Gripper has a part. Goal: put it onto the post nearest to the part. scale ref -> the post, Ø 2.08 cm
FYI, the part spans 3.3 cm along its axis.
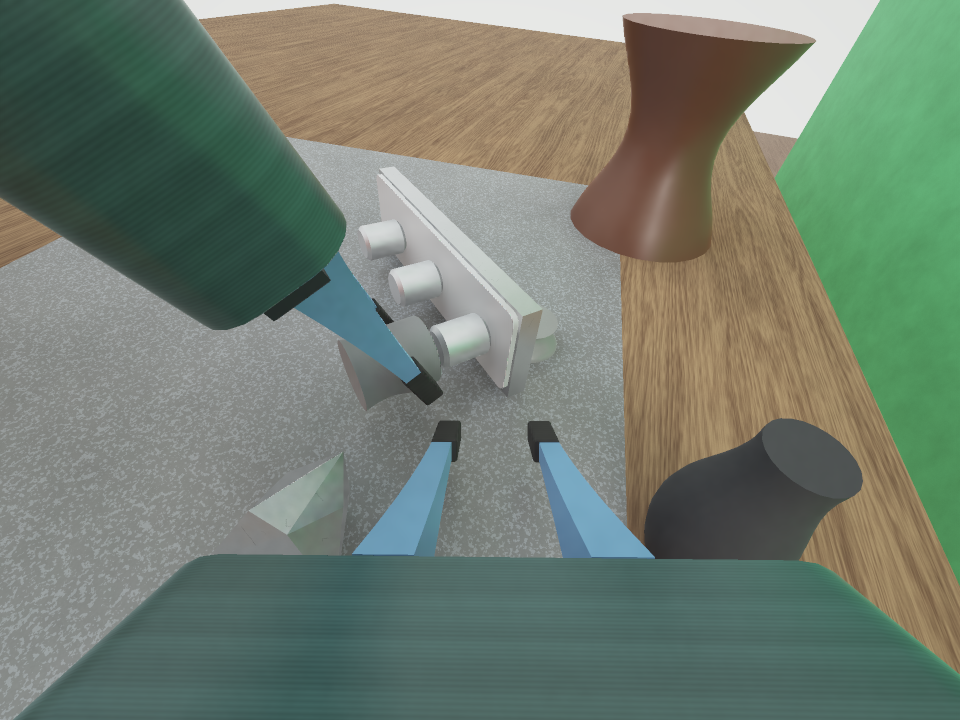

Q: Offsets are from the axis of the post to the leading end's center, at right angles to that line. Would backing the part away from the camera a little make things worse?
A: No

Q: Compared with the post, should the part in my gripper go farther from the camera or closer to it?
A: It should go farther from the camera.

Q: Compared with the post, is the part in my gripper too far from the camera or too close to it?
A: It's too close to the camera.

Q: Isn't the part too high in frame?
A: Yes

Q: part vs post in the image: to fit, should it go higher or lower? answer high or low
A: low

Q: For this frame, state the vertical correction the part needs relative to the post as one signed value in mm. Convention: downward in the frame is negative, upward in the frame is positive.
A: -1.5 mm
